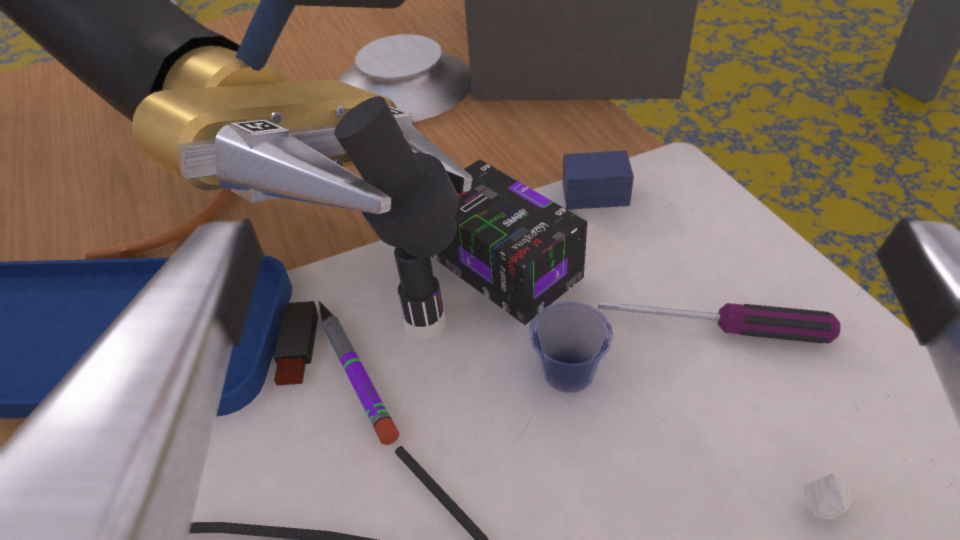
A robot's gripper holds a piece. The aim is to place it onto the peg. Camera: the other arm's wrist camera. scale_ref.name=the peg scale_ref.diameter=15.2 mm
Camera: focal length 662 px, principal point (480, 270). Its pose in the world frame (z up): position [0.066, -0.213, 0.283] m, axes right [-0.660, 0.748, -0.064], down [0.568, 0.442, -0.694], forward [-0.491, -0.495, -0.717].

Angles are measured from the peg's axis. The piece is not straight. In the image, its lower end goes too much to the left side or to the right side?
right
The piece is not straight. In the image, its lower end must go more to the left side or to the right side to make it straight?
left
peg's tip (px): (411, 249)
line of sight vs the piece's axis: 44°
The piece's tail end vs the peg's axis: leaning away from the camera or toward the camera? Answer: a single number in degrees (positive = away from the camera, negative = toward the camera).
-5
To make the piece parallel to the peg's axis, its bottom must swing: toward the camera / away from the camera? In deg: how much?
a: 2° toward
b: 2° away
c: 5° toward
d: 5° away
c
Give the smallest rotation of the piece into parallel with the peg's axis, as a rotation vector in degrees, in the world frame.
[-5, -15, 0]
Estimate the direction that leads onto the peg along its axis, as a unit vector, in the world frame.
[0.00, 0.00, -1.00]
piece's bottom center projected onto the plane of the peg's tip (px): (430, 241)
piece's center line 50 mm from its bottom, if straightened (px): (413, 137)
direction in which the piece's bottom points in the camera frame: [0.30, 0.56, 0.77]
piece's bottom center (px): (429, 234)
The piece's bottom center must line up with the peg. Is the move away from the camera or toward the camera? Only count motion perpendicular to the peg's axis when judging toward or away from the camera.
toward
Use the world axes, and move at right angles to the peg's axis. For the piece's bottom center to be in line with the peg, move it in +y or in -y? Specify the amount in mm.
-y, 3.3 mm
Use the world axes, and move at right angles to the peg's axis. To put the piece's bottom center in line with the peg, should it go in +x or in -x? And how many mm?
+x, 8.8 mm
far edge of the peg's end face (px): (409, 238)
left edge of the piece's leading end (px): (402, 243)
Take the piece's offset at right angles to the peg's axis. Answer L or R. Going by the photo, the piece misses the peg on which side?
R
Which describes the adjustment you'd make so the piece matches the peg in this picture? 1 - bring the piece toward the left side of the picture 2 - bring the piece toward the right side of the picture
1
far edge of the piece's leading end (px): (424, 213)
